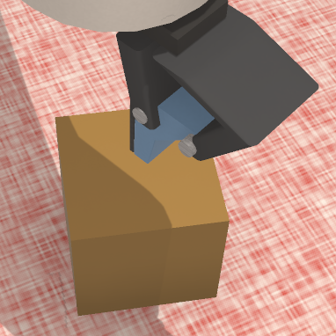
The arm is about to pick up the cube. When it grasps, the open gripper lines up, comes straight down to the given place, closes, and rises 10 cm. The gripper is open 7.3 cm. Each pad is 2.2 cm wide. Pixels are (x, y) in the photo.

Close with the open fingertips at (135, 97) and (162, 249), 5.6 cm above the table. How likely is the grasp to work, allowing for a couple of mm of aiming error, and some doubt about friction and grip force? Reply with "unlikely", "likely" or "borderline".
borderline
